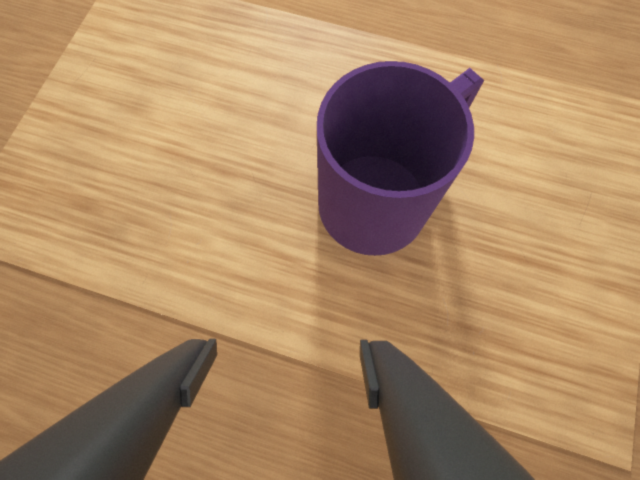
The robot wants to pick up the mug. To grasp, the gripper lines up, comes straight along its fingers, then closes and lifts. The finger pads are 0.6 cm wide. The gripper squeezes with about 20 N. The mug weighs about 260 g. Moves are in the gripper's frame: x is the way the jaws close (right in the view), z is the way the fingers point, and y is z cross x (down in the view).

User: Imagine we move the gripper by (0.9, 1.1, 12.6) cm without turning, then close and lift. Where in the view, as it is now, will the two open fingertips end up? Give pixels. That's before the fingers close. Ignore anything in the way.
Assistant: (285, 267) and (356, 268)

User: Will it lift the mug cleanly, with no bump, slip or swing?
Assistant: No.

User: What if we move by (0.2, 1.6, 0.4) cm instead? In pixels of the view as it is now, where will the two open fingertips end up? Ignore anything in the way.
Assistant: (229, 387) and (364, 388)

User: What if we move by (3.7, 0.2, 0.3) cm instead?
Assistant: (342, 349) and (480, 350)
